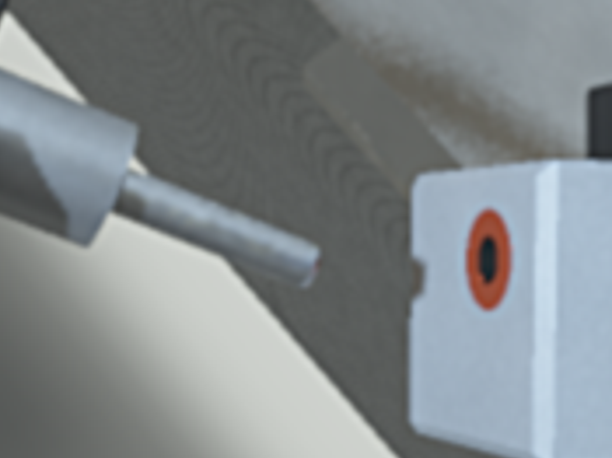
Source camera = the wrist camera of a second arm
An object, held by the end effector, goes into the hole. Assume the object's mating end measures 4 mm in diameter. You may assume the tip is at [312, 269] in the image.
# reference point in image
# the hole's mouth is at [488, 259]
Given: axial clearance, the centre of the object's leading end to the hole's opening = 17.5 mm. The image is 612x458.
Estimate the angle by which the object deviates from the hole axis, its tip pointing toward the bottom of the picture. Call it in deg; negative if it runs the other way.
21.0

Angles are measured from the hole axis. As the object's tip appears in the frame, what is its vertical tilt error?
Tip tilted down

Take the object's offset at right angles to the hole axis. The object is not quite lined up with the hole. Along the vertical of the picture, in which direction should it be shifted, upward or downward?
Upward

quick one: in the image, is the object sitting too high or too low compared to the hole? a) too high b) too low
b

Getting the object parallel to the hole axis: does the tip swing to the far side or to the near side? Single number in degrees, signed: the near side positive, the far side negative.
-3.1

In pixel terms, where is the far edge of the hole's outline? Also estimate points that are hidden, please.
[477, 259]

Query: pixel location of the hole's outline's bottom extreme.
[488, 284]

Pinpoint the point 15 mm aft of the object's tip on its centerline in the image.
[145, 201]

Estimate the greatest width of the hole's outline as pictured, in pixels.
49

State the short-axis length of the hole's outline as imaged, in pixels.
22

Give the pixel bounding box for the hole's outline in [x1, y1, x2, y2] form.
[477, 235, 499, 284]

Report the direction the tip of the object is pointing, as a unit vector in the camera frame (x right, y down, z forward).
[0.86, 0.35, 0.37]

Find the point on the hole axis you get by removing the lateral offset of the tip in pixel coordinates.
[305, 257]

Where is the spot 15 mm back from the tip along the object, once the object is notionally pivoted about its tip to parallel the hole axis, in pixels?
[135, 268]

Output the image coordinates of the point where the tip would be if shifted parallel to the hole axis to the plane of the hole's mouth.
[497, 271]

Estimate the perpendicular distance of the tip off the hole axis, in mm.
2.1
